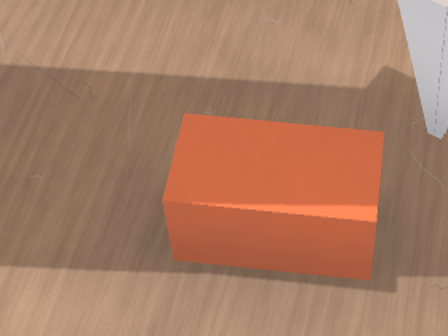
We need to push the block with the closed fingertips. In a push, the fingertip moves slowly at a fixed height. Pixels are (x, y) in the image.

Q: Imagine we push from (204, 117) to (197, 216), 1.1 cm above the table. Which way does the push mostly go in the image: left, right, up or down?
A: down

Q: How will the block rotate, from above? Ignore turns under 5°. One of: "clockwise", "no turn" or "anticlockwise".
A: anticlockwise
